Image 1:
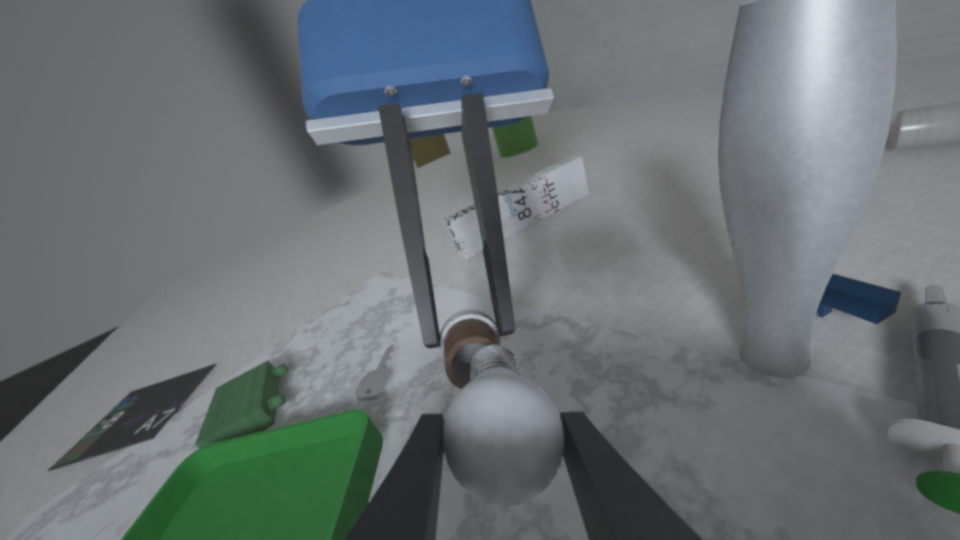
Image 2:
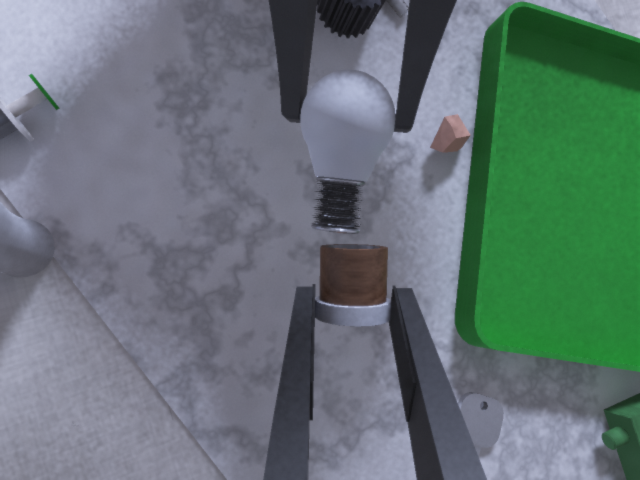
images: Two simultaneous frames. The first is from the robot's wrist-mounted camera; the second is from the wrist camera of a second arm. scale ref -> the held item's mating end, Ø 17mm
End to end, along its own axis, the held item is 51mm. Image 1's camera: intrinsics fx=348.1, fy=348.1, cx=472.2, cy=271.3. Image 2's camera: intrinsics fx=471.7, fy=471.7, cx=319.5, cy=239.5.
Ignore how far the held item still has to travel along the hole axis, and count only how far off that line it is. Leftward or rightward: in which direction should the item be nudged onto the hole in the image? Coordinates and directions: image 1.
Leftward
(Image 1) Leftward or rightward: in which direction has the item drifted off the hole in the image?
Rightward
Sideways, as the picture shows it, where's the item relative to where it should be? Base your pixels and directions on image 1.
Too far right
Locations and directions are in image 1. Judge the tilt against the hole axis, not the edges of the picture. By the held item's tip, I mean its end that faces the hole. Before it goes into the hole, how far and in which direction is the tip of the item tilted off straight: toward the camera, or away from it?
3° away from the camera
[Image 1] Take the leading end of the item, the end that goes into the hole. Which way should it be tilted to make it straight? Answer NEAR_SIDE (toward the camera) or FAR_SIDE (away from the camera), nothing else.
NEAR_SIDE
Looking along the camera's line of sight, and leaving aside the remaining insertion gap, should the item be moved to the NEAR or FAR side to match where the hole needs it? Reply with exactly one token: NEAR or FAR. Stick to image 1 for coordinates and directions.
FAR
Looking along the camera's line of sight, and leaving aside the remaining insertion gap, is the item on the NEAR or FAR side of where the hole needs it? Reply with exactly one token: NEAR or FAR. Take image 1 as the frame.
NEAR
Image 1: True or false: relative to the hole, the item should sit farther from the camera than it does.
True
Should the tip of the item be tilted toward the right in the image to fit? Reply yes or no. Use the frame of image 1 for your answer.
no
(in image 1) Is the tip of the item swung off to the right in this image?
Yes.
